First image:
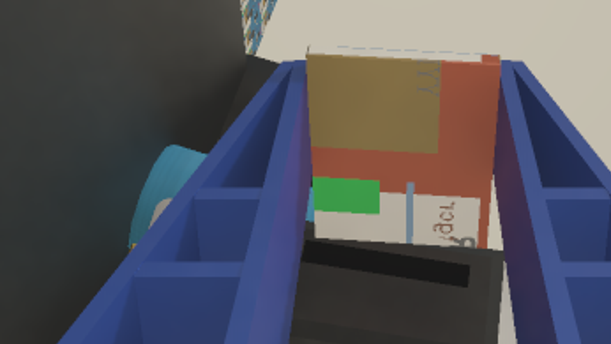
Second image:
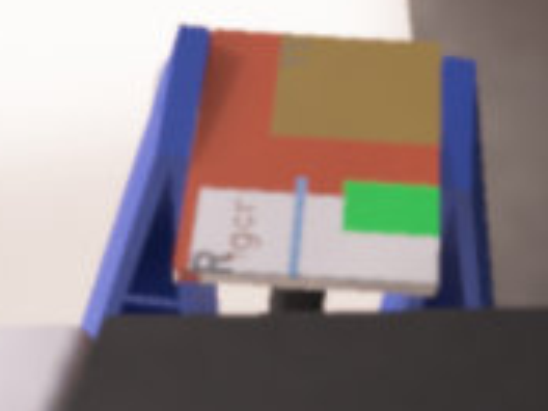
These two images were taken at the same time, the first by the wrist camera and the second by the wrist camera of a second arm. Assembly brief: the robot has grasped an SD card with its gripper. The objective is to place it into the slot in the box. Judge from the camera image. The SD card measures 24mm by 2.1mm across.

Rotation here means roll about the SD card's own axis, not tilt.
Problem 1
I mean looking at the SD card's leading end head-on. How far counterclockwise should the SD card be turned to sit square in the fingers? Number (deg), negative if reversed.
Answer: -4

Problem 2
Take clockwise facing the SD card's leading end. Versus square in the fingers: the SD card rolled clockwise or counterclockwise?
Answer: counterclockwise

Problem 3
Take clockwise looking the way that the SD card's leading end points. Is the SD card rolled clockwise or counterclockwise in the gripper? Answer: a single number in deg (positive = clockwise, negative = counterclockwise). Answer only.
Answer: 4
